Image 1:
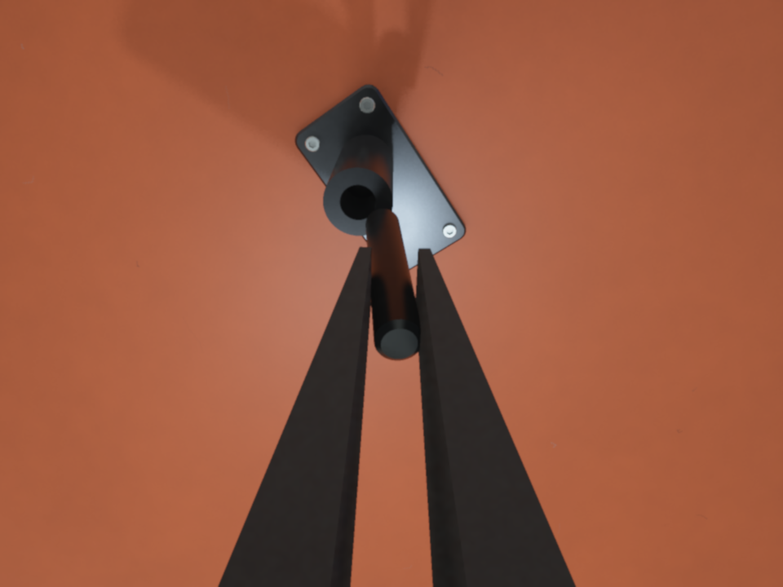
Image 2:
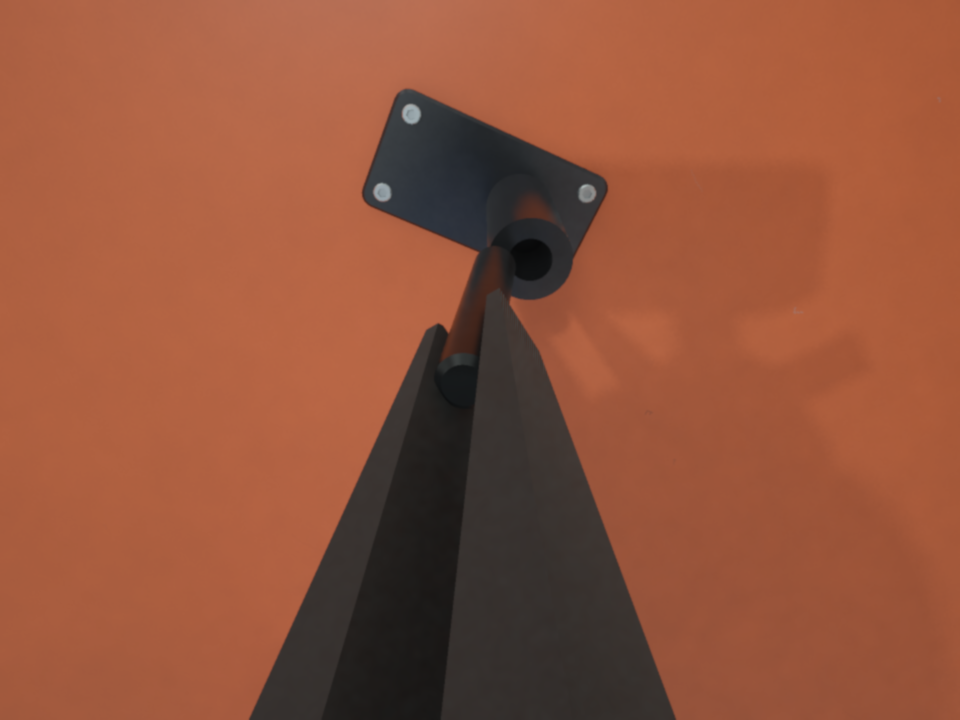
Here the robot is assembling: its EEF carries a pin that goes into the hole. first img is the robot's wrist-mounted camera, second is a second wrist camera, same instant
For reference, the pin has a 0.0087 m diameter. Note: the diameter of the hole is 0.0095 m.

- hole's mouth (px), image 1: (358, 202)
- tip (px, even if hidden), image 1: (382, 222)
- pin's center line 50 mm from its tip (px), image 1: (397, 330)
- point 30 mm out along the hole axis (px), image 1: (349, 244)
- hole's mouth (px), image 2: (530, 260)
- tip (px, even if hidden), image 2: (495, 264)
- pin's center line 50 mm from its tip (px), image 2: (467, 371)
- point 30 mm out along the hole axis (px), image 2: (541, 313)
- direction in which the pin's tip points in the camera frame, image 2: [0.09, -0.43, 0.90]
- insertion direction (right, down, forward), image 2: [0.00, -0.44, 0.90]
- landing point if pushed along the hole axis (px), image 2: (494, 259)
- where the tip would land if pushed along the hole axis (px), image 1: (382, 218)

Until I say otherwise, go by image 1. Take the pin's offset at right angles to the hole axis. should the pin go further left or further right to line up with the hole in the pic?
further left

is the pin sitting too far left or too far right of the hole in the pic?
too far right

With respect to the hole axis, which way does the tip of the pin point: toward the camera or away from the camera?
toward

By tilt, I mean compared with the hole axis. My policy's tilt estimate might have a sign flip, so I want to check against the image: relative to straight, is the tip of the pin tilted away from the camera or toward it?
The tip is tilted toward the camera.

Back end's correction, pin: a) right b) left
b

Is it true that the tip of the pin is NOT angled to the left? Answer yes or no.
no

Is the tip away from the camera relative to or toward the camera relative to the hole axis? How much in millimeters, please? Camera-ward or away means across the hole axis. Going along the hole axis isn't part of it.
away, 3 mm
